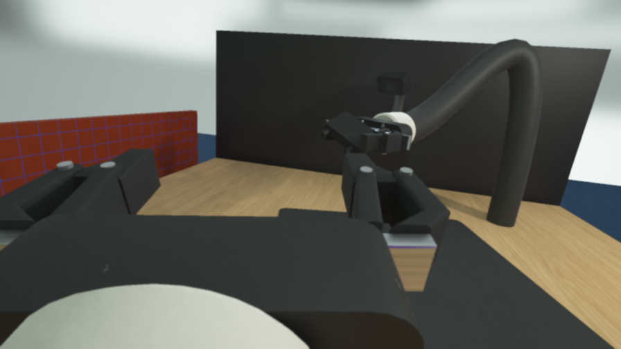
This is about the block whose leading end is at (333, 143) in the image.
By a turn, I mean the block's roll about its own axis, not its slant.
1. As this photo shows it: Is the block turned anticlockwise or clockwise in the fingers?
clockwise
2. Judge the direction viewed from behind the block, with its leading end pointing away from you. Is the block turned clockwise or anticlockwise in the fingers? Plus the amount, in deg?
26° anticlockwise
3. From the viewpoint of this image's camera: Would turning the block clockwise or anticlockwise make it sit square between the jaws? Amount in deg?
26° anticlockwise
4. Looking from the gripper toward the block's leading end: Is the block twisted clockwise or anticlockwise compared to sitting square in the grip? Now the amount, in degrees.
26° anticlockwise
